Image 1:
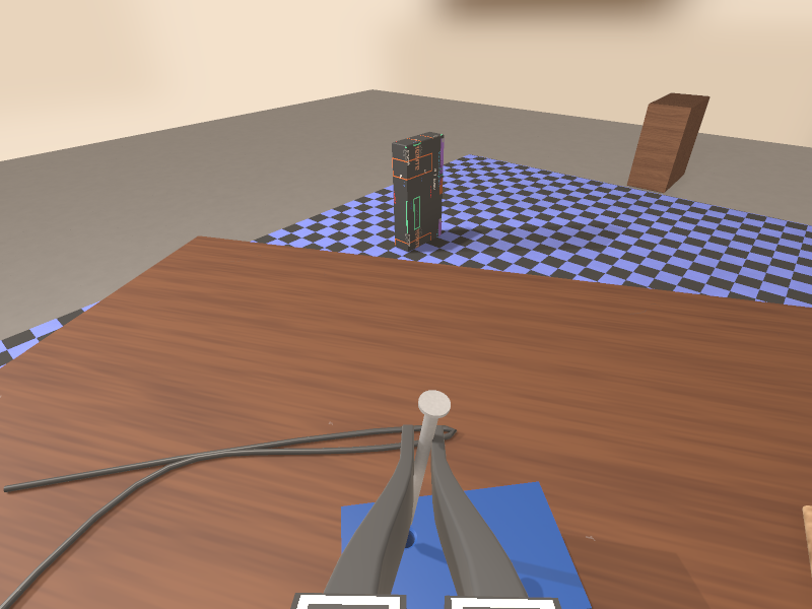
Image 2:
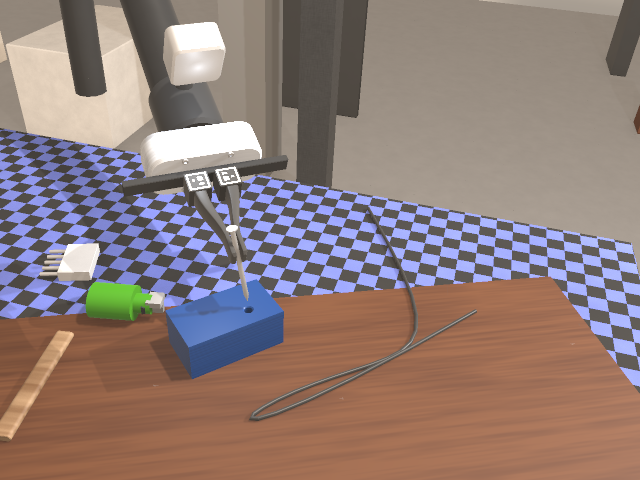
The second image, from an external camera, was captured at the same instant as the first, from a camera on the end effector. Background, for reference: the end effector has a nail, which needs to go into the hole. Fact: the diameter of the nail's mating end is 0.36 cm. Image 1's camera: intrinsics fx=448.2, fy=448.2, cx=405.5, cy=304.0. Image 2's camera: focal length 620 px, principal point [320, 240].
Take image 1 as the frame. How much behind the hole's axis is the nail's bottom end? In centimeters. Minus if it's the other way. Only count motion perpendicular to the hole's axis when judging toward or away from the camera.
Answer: -0.14

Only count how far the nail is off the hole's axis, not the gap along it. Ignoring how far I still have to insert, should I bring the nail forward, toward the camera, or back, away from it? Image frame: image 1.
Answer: I should bring it back.

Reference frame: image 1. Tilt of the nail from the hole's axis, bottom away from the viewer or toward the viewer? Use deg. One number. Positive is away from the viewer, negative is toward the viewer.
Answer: 4

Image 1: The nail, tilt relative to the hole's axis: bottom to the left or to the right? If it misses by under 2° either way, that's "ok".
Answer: Left
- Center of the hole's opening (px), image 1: [405, 537]
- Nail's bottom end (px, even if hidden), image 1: [405, 529]
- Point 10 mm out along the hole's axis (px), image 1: [405, 521]
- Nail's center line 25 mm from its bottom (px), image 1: [414, 488]
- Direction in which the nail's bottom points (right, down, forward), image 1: [-0.11, 0.78, 0.61]
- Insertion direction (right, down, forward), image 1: [0.02, 0.83, 0.56]
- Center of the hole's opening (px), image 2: [248, 309]
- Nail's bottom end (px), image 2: [247, 300]
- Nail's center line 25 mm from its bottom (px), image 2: [241, 273]
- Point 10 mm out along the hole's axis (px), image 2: [248, 299]
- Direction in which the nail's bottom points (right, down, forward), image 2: [0.10, 0.81, 0.57]
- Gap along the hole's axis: 0.76 cm
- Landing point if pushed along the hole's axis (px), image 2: [247, 308]
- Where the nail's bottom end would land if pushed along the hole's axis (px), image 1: [405, 541]

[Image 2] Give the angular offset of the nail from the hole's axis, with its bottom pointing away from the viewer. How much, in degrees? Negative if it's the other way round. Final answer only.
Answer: -1
